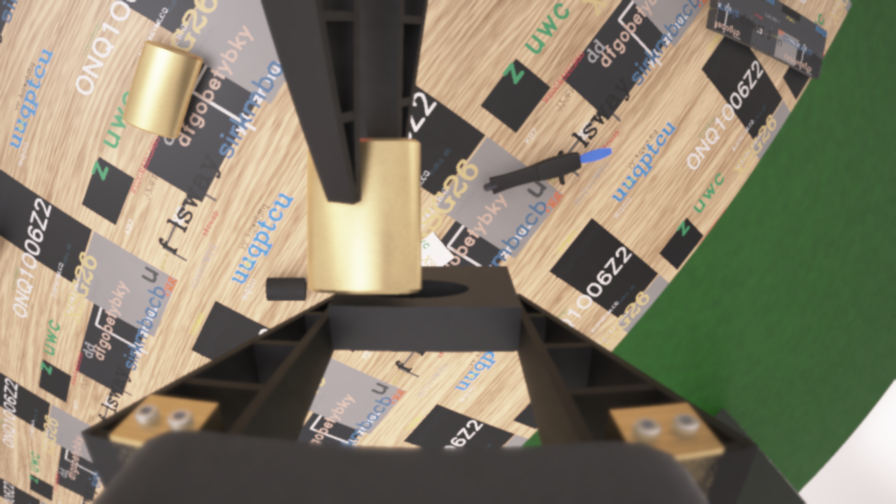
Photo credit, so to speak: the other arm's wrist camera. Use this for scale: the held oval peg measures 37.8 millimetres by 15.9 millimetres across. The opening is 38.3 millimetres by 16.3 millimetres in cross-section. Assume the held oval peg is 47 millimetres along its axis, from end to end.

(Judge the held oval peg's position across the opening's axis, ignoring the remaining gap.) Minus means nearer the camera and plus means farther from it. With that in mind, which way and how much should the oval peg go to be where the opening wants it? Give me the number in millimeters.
+8.3 mm

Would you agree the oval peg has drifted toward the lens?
Yes

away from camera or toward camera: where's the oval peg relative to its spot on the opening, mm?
toward camera, 8.3 mm

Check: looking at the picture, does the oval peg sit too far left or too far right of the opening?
Too far left

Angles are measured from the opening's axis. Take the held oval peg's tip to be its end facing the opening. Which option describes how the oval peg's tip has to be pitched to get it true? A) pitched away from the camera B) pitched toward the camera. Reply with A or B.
A

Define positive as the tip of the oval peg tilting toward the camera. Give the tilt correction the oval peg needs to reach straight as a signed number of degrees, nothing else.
-17

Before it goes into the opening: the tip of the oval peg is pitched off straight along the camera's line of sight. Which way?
Toward the lens
